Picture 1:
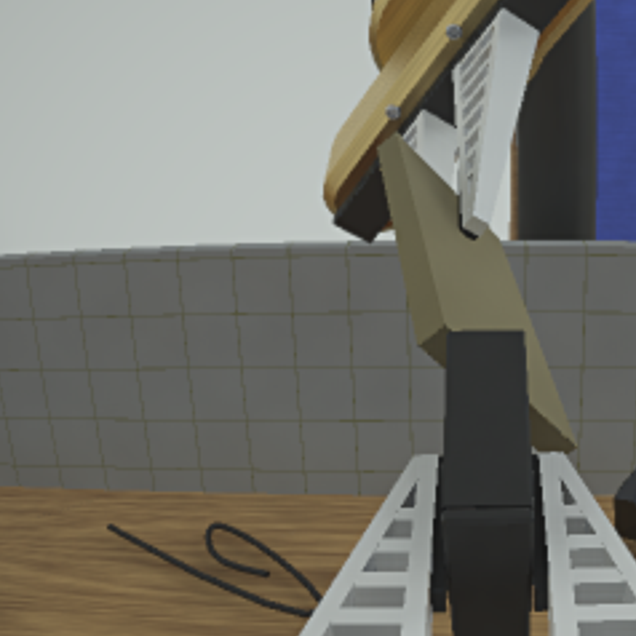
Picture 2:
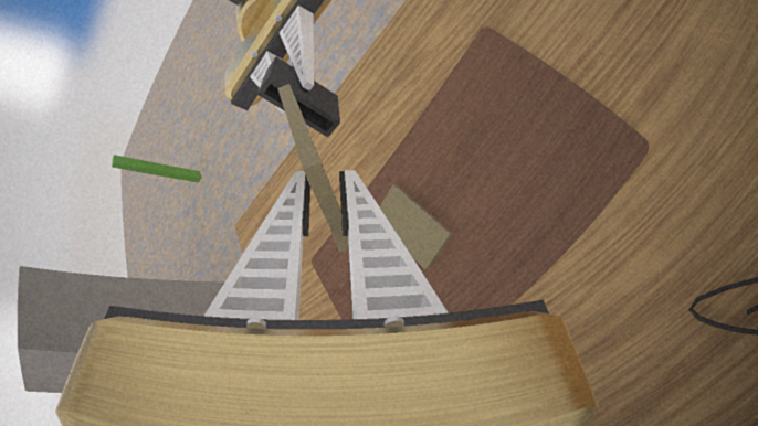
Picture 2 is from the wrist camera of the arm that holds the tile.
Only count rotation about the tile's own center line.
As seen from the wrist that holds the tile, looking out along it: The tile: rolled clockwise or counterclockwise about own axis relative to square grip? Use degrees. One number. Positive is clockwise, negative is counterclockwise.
-18

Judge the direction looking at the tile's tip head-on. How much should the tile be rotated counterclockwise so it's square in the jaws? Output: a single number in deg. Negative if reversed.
+18

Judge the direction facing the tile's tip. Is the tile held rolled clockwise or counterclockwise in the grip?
clockwise

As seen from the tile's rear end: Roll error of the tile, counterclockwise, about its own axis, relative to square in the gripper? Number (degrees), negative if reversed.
+18
